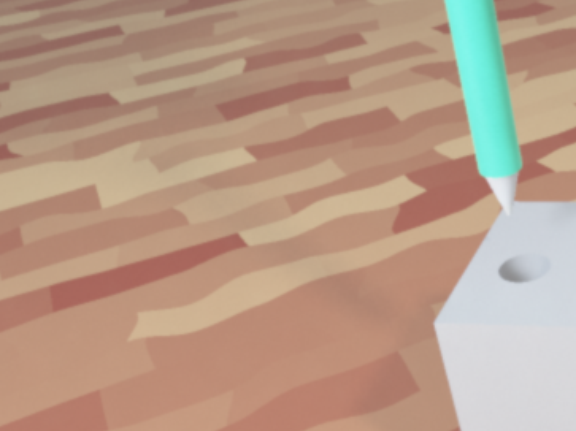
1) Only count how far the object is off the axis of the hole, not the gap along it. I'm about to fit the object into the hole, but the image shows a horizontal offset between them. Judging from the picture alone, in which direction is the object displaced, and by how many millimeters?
Left, 1.3 mm.
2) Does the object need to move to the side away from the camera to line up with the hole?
No
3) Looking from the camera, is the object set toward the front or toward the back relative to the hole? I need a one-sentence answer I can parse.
It is set toward the back.
